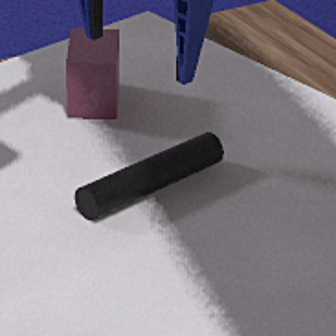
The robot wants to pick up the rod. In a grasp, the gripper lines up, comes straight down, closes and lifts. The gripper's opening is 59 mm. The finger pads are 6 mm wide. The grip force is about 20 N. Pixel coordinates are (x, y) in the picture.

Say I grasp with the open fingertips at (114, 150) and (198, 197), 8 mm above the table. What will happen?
It's held firmly, and lifts cleanly.
